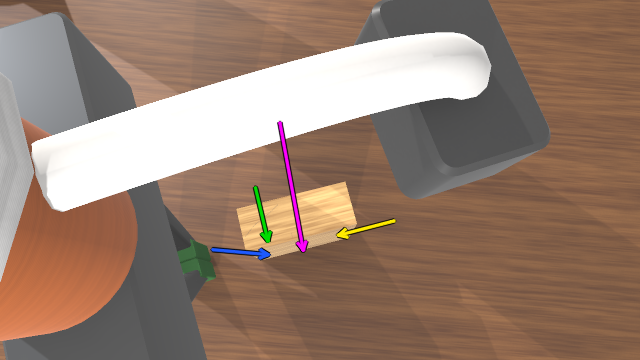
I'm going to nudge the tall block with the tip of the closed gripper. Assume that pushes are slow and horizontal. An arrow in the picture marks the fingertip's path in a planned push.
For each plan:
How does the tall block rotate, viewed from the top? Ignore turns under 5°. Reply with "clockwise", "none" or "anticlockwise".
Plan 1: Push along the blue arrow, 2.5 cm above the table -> anticlockwise
